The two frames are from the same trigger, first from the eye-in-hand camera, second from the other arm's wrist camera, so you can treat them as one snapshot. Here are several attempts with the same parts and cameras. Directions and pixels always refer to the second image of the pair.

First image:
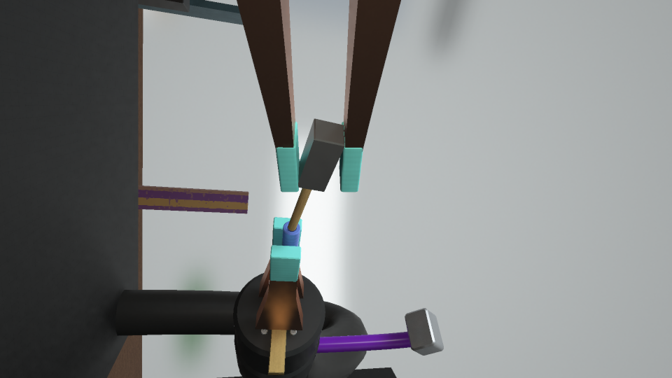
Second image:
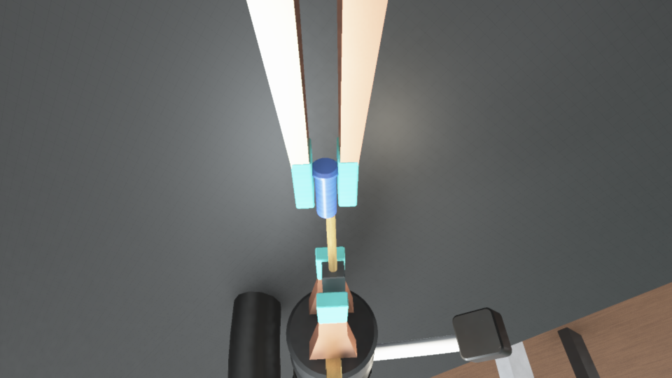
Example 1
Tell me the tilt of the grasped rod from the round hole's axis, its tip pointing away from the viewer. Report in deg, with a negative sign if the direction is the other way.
9

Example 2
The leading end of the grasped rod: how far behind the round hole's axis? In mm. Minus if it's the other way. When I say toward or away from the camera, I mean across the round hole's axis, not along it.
0.0

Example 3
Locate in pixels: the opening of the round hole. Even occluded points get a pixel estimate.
(326, 211)

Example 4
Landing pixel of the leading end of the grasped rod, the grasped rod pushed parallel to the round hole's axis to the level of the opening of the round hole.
(330, 210)

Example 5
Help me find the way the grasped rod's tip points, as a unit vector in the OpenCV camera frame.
[-0.02, -0.78, -0.63]

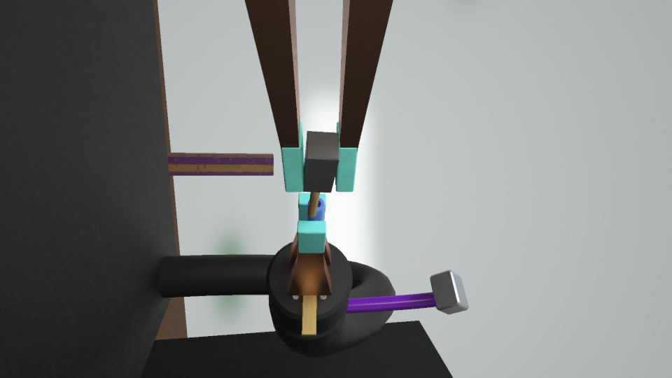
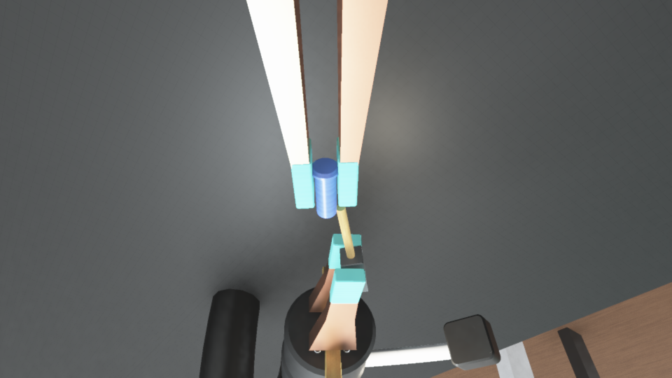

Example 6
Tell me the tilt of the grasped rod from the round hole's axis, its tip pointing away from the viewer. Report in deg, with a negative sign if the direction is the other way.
2

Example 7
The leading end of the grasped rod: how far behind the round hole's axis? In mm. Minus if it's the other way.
2.5

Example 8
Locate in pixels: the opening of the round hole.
(326, 211)

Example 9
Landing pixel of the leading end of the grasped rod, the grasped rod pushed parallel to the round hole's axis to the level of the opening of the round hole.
(340, 206)

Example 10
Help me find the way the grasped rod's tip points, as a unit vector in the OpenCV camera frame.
[-0.15, -0.69, -0.71]

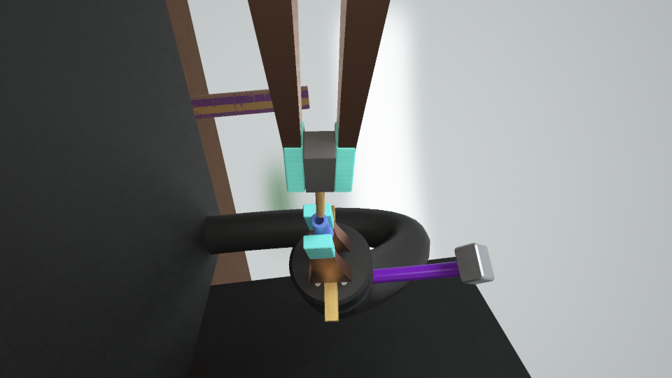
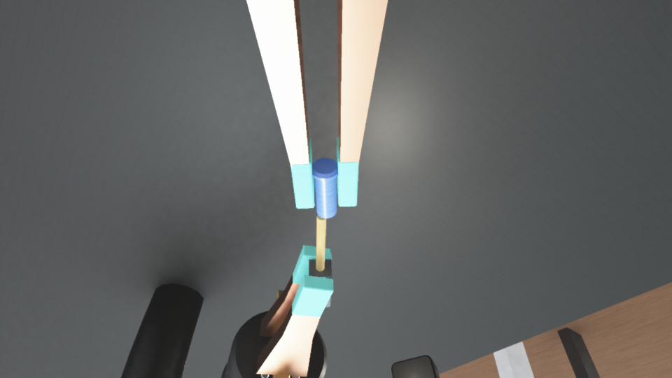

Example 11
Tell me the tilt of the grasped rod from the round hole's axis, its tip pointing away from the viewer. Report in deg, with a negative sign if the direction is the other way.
5

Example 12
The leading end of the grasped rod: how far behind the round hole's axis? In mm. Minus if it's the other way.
-1.1

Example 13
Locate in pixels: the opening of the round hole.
(326, 211)

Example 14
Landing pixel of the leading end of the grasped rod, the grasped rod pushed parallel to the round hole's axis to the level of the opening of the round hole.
(321, 213)

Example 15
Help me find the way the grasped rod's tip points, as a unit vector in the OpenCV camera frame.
[0.05, -0.74, -0.67]

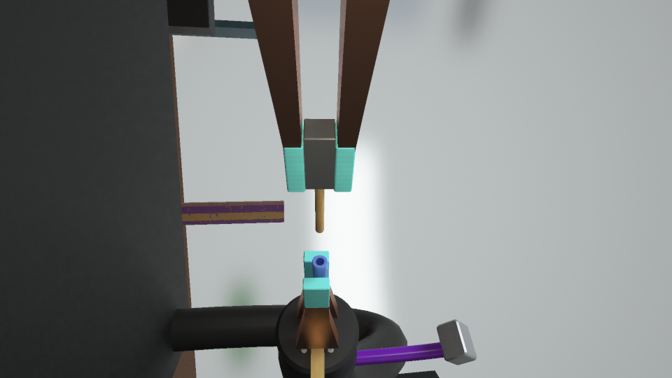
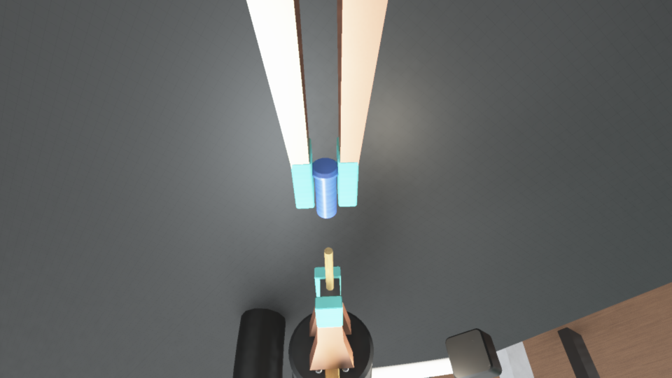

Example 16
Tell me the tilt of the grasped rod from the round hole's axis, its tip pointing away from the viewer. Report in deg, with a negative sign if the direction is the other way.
0

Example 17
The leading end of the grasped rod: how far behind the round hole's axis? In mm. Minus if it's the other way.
0.0

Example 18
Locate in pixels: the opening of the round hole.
(326, 211)

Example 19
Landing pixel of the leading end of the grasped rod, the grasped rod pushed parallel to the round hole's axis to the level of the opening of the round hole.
(326, 211)

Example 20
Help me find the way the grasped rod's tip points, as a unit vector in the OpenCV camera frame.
[-0.01, -0.67, -0.74]

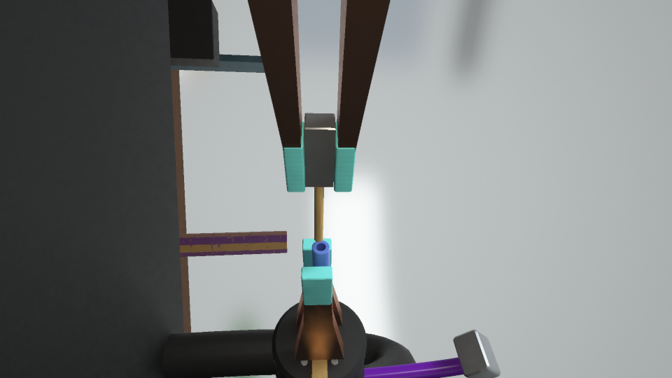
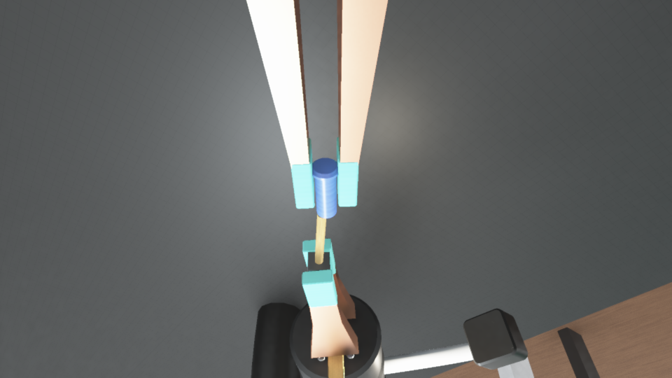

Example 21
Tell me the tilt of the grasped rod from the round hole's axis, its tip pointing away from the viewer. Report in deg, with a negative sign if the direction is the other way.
1

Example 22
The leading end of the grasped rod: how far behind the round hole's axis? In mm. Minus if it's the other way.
1.1

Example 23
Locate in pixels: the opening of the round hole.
(326, 211)

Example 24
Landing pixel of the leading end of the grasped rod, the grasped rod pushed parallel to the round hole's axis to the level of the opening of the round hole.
(321, 209)

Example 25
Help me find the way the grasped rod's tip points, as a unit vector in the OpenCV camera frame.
[0.07, -0.69, -0.72]
